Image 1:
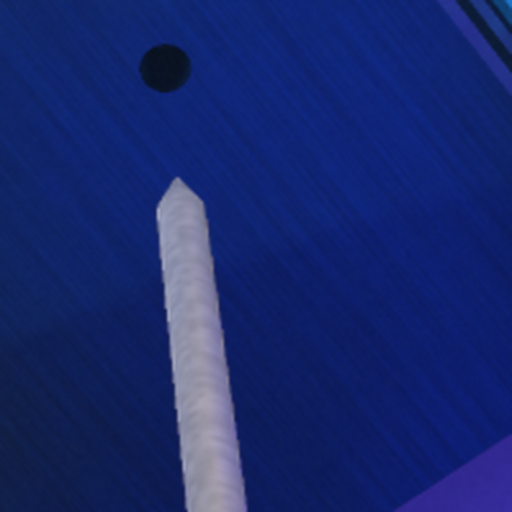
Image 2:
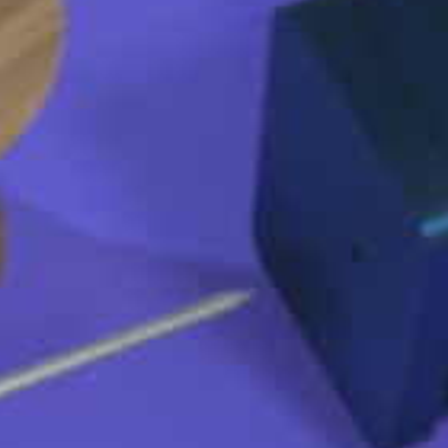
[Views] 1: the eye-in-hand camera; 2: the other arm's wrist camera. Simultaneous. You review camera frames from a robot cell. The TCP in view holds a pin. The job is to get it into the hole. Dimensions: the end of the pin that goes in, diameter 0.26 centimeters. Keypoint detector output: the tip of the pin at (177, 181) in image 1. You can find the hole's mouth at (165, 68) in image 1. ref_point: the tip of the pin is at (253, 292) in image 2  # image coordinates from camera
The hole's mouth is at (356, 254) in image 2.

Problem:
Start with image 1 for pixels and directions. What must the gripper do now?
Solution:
It's lined up and straight, so push it straight in.
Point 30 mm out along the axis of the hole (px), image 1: (201, 317)
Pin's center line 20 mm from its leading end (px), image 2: (113, 345)
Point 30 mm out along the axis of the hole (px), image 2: (148, 335)
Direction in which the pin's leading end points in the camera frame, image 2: [0.90, -0.37, 0.23]
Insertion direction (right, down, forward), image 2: [0.90, -0.38, 0.21]
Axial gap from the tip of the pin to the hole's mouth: 15 mm
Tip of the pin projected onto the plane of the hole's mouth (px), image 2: (355, 252)
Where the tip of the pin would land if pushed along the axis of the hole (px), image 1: (161, 69)
